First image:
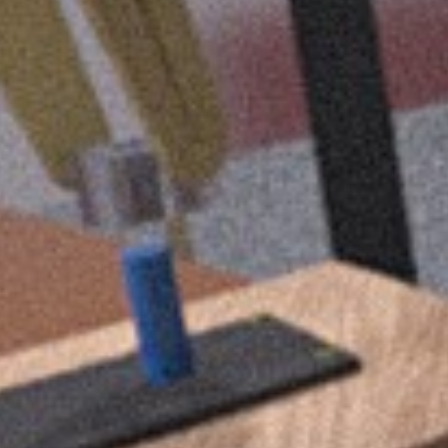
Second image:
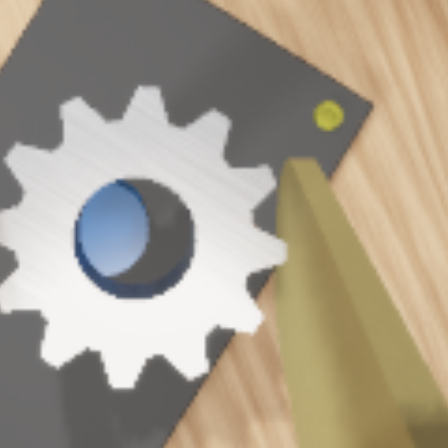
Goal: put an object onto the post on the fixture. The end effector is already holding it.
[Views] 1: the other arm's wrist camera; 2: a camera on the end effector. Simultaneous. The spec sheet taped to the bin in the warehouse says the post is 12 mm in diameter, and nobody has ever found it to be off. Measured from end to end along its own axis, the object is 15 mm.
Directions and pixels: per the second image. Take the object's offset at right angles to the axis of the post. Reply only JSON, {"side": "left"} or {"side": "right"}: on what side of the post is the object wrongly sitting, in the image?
{"side": "right"}
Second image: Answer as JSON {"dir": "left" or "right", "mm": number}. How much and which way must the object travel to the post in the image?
{"dir": "left", "mm": 4}
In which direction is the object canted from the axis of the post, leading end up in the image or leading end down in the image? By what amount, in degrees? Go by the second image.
0 deg
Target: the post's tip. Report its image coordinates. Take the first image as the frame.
(144, 250)
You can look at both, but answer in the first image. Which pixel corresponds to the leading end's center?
(152, 210)
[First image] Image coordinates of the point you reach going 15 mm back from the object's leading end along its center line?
(139, 144)
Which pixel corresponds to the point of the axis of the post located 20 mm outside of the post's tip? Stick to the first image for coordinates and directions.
(127, 164)
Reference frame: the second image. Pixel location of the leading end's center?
(134, 229)
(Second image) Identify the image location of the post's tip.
(101, 229)
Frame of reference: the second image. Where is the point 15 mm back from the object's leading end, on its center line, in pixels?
(134, 239)
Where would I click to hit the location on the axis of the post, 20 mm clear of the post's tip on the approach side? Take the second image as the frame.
(95, 241)
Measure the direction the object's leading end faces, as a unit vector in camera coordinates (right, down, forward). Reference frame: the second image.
[-0.01, -0.06, 1.00]
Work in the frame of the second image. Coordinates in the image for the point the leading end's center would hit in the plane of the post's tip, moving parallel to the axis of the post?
(134, 224)
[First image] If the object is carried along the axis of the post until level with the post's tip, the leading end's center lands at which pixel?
(160, 249)
